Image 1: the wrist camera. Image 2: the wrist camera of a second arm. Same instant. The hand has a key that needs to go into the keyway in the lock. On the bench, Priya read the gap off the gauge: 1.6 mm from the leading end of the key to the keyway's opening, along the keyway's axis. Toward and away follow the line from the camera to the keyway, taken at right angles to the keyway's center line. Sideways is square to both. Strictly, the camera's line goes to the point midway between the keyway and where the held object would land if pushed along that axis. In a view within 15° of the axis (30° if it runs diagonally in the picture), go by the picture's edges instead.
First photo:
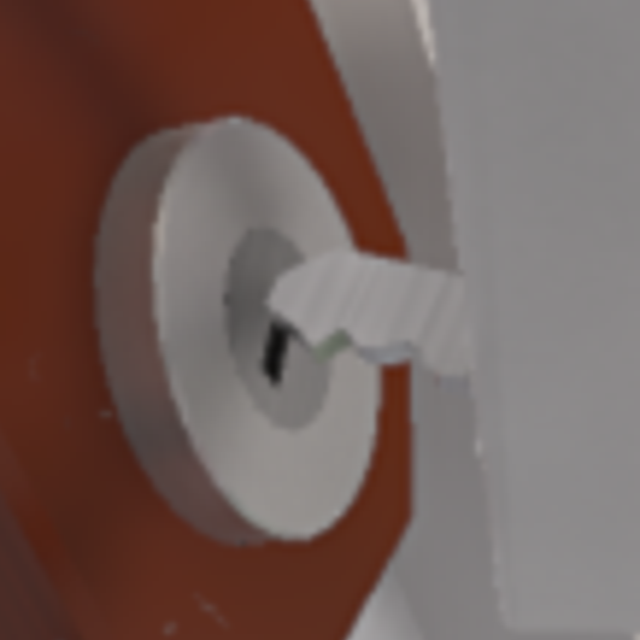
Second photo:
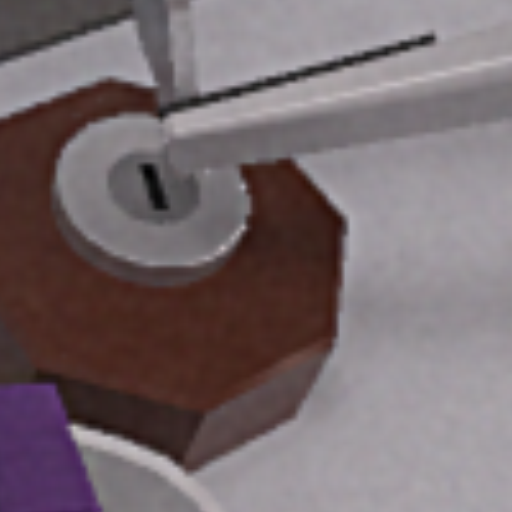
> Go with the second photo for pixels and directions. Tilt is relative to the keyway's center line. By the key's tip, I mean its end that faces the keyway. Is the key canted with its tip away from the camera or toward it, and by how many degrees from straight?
Tip toward the camera, 4°

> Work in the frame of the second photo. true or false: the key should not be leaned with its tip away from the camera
false

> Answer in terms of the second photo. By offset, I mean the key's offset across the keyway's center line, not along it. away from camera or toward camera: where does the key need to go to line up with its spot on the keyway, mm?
toward camera, 1.6 mm

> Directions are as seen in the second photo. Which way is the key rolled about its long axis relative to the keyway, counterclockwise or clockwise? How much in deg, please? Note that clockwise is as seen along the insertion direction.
0°

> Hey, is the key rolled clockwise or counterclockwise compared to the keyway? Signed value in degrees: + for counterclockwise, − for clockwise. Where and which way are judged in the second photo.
0

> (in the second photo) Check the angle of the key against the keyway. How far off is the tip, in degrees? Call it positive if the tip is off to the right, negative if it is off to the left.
+19°

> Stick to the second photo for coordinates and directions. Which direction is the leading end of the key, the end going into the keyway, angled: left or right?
right
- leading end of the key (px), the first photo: [277, 298]
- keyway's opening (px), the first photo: [280, 329]
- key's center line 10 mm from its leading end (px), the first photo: [407, 326]
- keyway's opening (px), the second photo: [154, 186]
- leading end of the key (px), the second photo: [176, 179]
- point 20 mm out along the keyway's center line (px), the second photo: [185, 97]
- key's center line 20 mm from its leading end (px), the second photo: [166, 73]
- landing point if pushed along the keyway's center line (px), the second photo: [174, 185]
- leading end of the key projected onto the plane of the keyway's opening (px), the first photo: [257, 301]

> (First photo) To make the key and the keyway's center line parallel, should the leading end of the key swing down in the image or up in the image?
down

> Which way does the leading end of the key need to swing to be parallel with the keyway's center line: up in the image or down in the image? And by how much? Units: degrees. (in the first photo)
20° down
